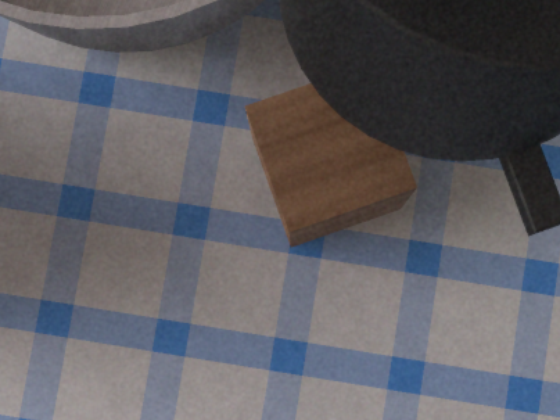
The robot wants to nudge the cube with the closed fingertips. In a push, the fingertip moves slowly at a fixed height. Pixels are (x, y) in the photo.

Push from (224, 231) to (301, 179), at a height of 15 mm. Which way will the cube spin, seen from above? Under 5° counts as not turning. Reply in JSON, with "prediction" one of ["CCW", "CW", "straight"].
{"prediction": "straight"}

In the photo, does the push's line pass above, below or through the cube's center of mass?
Through it

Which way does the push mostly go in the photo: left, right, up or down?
right
